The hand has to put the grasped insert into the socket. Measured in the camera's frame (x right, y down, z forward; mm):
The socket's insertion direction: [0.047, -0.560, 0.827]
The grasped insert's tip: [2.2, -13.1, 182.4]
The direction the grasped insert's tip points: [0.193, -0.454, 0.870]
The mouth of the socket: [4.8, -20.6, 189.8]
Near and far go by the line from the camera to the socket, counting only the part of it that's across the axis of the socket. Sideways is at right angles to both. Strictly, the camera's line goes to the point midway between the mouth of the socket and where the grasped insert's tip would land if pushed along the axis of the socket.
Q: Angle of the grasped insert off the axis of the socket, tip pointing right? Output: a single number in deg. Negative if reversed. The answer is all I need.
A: 8.7
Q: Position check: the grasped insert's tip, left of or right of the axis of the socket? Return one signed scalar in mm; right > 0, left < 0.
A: -2
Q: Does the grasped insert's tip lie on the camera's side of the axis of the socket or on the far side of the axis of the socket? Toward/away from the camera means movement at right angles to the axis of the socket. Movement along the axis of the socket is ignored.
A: far side
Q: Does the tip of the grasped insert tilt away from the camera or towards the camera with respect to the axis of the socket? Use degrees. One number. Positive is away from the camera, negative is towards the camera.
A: 6.1
